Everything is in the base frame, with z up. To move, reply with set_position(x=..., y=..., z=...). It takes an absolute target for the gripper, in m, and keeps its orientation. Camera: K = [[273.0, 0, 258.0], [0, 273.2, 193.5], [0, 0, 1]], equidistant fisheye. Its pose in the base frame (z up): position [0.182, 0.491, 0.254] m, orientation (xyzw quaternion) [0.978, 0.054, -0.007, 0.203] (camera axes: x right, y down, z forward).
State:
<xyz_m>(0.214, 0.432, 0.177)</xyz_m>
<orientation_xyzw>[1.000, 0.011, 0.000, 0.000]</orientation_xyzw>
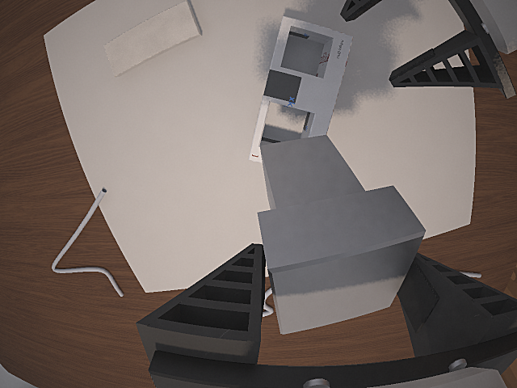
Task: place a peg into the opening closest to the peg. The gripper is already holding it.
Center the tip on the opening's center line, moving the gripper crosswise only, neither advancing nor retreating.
set_position(x=0.213, y=0.441, z=0.177)
